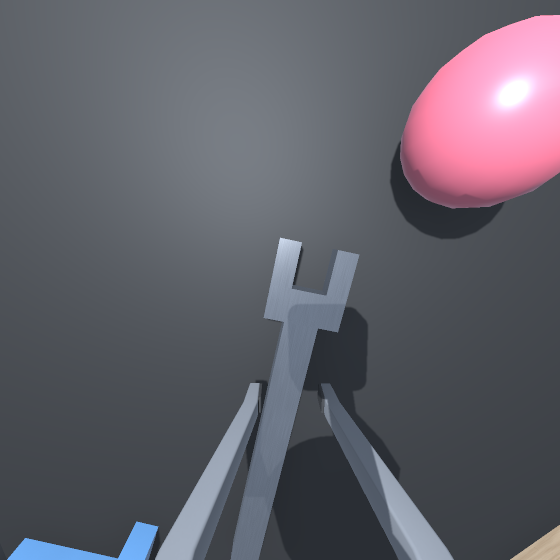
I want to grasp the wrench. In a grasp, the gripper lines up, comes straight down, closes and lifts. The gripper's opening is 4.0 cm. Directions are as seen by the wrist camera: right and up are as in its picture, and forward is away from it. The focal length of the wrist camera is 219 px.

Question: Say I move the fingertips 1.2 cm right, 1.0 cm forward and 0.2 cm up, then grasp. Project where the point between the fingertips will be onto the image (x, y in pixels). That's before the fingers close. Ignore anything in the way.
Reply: [304, 380]

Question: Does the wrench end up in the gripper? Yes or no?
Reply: No

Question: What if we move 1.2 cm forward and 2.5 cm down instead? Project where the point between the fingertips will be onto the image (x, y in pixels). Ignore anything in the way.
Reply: [289, 414]
